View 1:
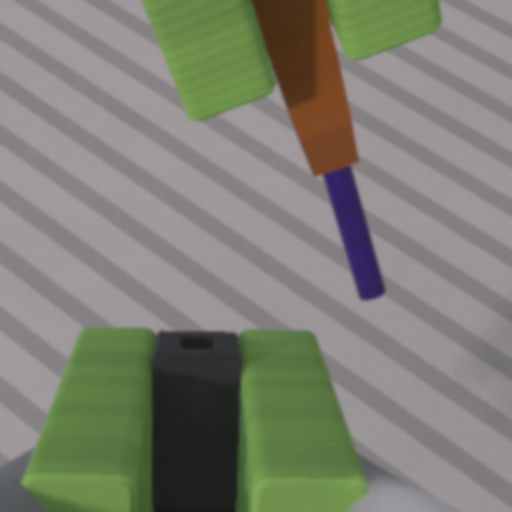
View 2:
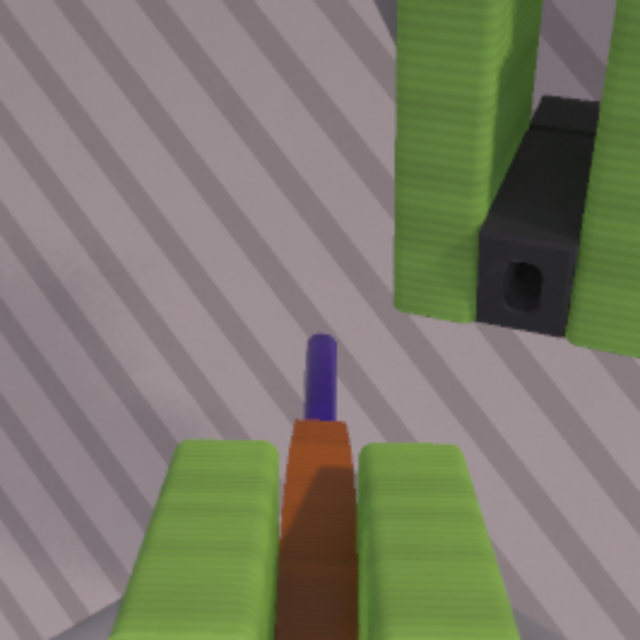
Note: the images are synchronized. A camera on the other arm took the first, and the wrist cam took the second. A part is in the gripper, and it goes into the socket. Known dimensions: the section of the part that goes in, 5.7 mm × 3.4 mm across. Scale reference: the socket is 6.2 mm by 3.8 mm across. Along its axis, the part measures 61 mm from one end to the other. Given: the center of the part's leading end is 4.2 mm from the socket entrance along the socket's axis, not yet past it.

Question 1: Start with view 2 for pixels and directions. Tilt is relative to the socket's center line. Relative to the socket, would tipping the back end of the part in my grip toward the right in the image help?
No
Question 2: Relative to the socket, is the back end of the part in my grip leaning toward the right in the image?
Yes
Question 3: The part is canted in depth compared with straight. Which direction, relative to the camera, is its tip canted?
Away from the camera
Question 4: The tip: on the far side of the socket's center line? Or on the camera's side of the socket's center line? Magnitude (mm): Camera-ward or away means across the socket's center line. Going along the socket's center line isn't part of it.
Far side, 17.4 mm
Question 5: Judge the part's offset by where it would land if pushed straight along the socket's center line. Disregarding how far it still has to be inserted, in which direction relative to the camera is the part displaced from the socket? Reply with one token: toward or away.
away
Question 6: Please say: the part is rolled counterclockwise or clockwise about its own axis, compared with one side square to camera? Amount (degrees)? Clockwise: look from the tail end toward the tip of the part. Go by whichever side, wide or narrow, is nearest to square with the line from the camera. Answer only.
Clockwise, 3 degrees
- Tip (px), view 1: (371, 290)
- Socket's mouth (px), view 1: (197, 342)
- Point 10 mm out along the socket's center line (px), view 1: (198, 252)
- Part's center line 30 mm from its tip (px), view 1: (300, 42)
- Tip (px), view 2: (320, 354)
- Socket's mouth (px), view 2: (521, 288)
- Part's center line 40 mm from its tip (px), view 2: (315, 607)
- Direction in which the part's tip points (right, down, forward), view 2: [0.03, -0.70, 0.71]
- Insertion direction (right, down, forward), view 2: [0.38, -0.78, 0.50]
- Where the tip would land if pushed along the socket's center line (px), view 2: (334, 329)
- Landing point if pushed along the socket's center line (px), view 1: (368, 323)
